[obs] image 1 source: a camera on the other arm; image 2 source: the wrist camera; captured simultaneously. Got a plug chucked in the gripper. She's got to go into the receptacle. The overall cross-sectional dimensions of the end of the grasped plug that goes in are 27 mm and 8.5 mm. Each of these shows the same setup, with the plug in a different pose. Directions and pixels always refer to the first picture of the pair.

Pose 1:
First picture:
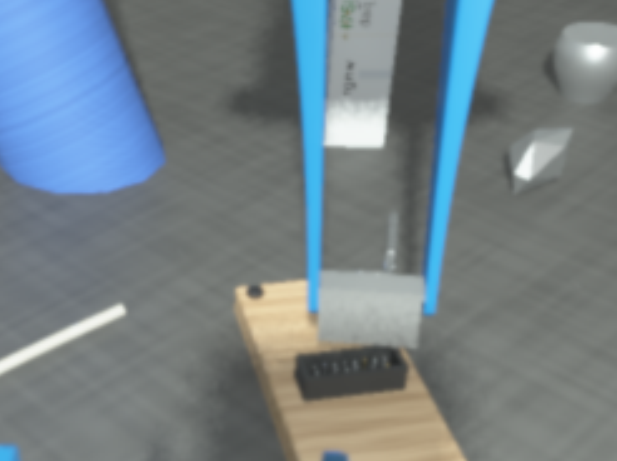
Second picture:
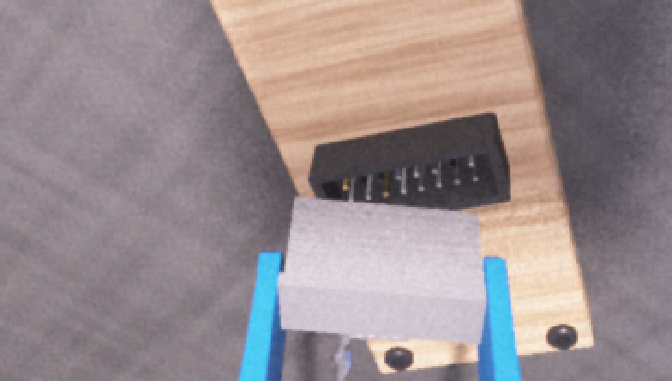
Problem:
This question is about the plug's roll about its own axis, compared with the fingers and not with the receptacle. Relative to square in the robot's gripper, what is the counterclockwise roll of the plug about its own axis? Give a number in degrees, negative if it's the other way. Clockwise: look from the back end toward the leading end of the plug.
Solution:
-5
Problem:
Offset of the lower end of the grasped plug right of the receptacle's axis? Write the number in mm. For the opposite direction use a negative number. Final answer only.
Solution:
4
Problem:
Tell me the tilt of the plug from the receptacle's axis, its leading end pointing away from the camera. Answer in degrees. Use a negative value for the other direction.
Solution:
0
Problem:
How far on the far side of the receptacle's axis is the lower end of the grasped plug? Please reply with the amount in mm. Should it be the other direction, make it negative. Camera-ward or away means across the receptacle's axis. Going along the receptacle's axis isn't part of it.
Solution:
-3
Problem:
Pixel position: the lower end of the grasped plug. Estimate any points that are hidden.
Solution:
[367, 335]
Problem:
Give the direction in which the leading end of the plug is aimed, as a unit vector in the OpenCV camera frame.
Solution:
[0.08, 0.76, 0.65]

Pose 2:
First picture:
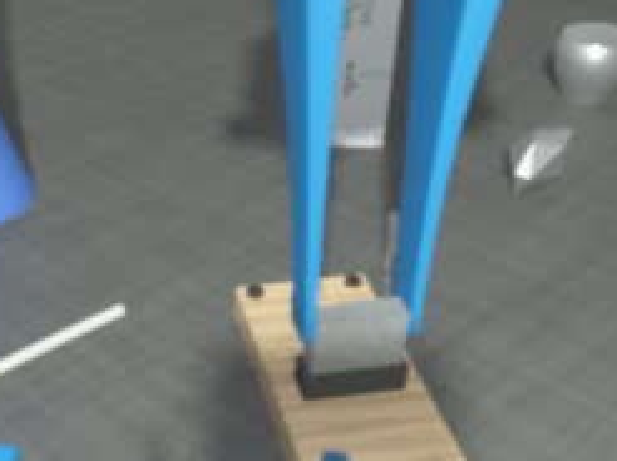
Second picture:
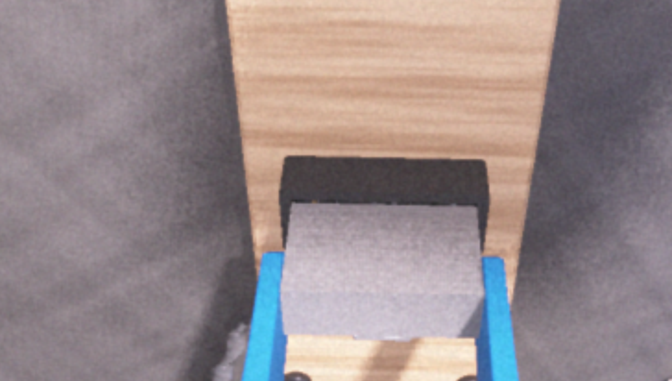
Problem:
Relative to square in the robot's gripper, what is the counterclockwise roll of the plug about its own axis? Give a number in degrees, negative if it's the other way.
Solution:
0
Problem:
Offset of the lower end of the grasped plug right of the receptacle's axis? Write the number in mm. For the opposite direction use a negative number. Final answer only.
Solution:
0
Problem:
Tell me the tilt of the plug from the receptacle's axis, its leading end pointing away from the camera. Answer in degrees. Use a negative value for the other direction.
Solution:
0
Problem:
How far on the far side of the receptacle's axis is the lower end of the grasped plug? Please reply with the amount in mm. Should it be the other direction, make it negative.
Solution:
0
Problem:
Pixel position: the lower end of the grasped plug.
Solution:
[351, 360]
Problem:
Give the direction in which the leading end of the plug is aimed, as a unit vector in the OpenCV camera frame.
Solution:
[0.02, 0.75, 0.66]

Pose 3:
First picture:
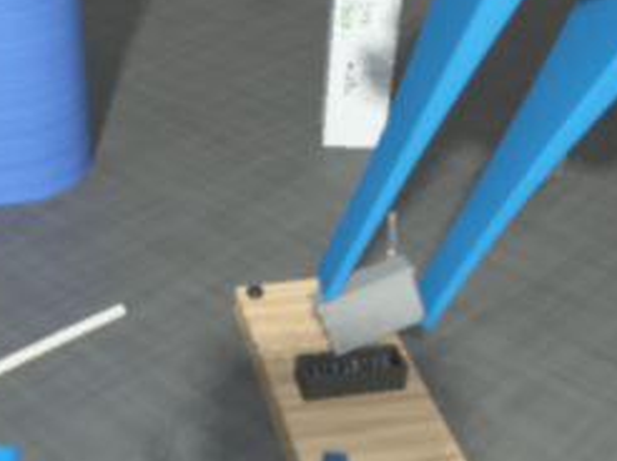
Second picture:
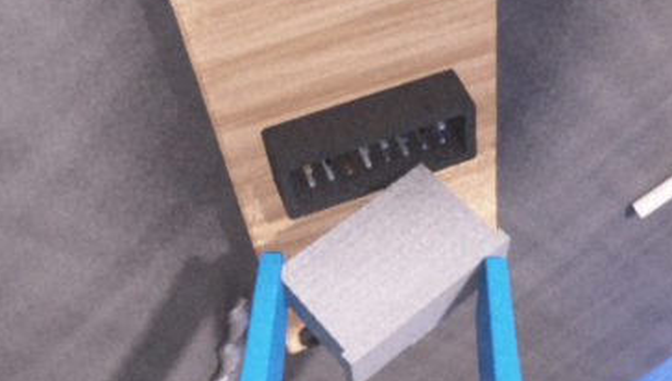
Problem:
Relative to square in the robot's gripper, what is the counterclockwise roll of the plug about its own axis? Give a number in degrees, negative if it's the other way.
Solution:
2
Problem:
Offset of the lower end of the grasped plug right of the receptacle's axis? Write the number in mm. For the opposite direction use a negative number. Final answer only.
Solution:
6
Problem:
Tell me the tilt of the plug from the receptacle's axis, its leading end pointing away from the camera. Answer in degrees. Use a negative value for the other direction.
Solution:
-1
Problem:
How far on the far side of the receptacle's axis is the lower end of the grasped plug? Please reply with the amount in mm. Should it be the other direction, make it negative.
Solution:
6
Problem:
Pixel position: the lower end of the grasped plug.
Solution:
[376, 331]
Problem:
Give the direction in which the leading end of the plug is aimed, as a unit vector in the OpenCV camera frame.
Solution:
[0.38, 0.75, 0.53]

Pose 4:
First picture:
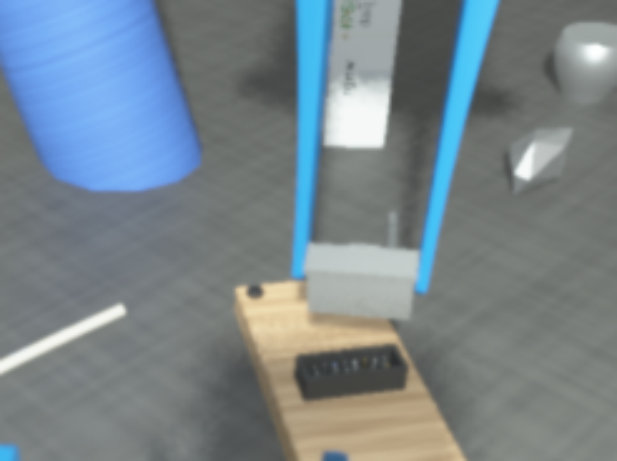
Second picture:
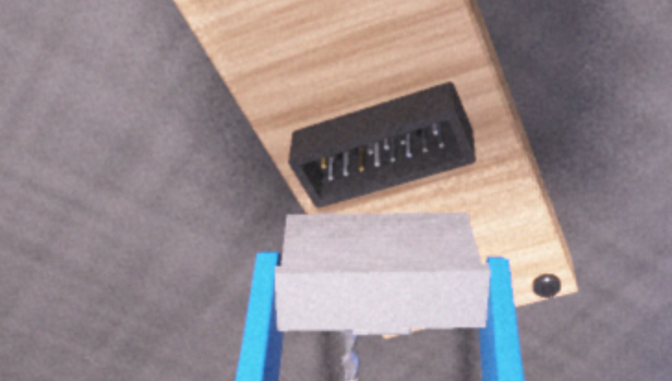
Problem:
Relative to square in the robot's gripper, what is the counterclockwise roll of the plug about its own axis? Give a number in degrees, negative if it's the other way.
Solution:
0
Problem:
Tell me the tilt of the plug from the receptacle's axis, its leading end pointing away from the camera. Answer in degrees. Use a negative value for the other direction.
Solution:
16
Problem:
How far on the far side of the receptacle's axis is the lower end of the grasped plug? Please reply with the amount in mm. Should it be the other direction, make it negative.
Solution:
-5
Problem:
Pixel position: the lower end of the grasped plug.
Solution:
[360, 304]
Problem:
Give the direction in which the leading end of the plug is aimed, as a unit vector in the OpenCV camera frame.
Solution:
[0.14, 0.55, 0.82]

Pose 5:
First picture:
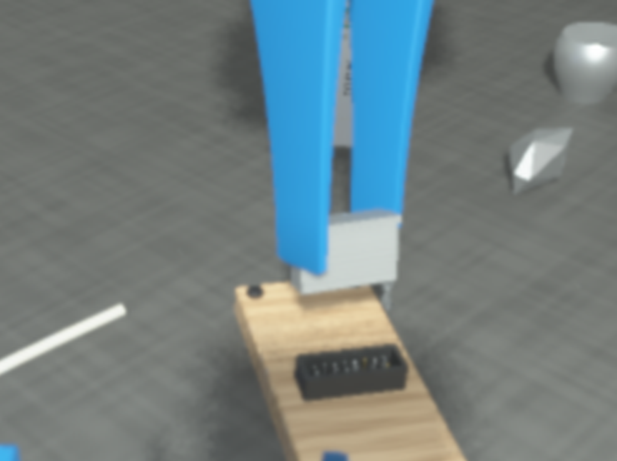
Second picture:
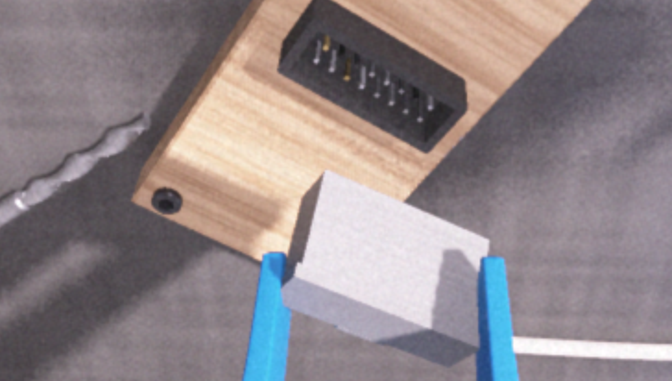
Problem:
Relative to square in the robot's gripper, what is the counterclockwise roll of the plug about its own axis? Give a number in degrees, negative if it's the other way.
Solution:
-27
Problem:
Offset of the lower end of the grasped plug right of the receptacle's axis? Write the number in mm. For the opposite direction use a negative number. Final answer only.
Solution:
-5
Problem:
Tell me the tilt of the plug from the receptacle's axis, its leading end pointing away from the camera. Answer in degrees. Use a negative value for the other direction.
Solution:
-15
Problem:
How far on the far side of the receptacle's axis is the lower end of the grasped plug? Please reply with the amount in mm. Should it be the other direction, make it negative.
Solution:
-1
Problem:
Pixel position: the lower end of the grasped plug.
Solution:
[343, 283]
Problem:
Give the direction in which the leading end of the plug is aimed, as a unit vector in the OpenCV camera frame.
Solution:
[0.08, 0.90, 0.42]

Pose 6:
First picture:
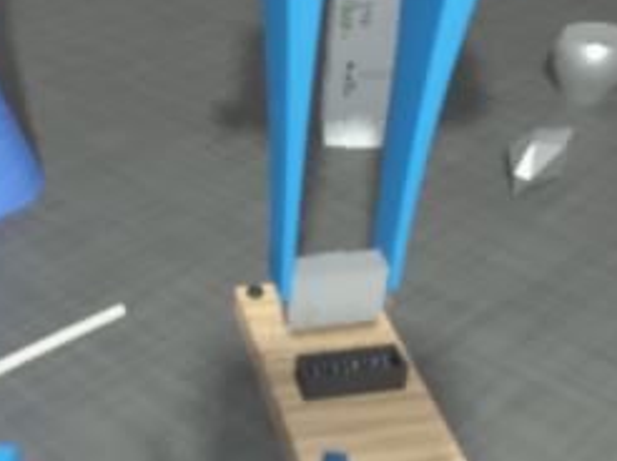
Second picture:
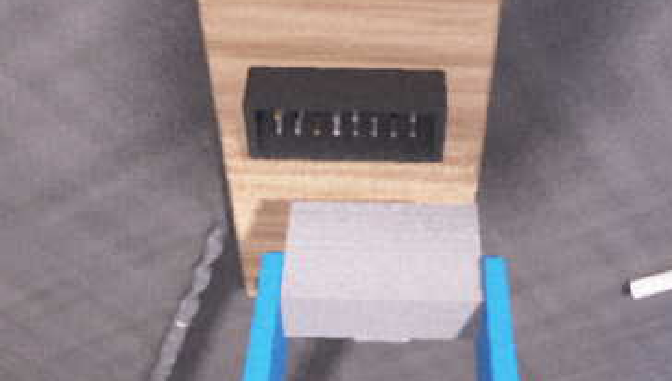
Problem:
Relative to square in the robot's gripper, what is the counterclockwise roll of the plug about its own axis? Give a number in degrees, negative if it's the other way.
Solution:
0
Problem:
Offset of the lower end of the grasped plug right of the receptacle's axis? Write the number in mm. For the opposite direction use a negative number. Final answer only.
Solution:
-8
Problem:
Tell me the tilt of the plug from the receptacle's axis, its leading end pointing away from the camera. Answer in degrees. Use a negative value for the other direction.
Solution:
1
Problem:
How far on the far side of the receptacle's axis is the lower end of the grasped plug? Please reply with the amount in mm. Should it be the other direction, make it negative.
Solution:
2
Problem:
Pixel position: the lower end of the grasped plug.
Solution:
[330, 315]
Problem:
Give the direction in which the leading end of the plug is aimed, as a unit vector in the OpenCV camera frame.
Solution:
[0.02, 0.74, 0.67]
